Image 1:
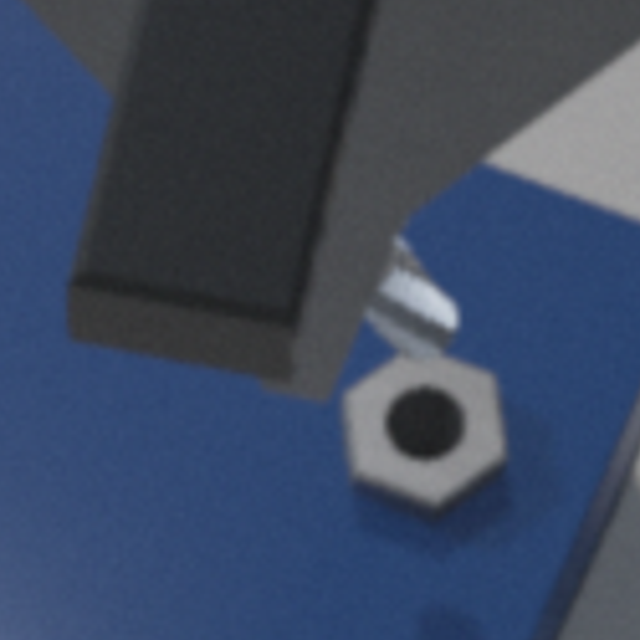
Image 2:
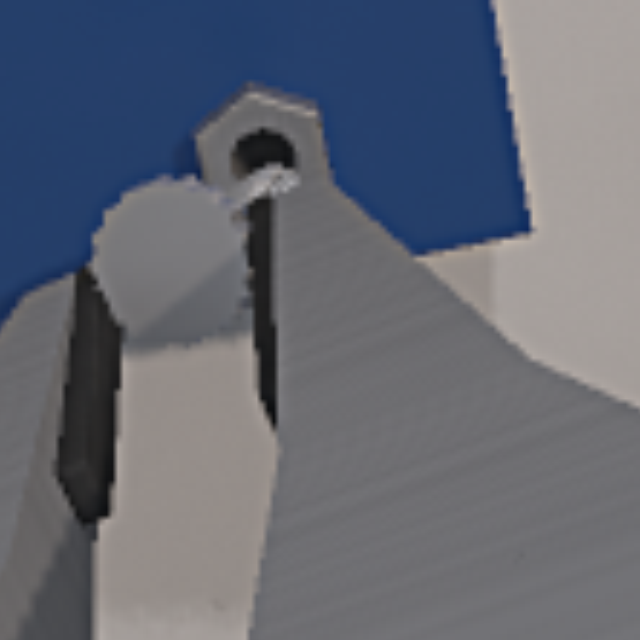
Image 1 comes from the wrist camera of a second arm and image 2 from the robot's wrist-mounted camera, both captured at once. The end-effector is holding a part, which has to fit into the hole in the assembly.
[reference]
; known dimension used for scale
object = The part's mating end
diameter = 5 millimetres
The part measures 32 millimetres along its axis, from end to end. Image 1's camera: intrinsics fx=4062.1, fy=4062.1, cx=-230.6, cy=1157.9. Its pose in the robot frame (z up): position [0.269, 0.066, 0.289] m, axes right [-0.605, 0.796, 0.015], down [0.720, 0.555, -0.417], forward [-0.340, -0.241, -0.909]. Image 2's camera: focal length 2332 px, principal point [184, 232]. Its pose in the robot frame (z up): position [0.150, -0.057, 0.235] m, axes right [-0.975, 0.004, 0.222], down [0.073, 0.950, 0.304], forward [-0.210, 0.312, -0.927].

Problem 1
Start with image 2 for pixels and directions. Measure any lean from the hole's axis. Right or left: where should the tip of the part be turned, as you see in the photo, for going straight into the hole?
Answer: left
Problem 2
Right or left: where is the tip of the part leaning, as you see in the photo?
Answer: right
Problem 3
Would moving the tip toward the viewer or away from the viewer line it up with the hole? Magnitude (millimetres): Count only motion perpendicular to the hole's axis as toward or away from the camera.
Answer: away, 1.8 mm
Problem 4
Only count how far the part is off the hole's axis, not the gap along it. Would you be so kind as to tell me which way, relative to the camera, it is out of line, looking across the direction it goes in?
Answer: Toward the camera
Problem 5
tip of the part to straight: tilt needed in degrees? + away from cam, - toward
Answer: -12°
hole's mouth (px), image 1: [425, 423]
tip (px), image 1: [423, 327]
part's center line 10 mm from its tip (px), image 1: [389, 287]
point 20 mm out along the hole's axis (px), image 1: [447, 309]
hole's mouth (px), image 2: [263, 161]
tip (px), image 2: [276, 193]
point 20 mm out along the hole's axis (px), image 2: [271, 242]
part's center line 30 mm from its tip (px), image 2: [177, 260]
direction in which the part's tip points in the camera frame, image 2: [0.28, -0.17, 0.95]
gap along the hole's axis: 13.5 mm
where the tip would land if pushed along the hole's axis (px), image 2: [270, 142]
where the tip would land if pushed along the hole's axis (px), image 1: [409, 403]
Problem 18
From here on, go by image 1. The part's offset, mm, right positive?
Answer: -1.4 mm
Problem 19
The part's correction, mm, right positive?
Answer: 1.4 mm
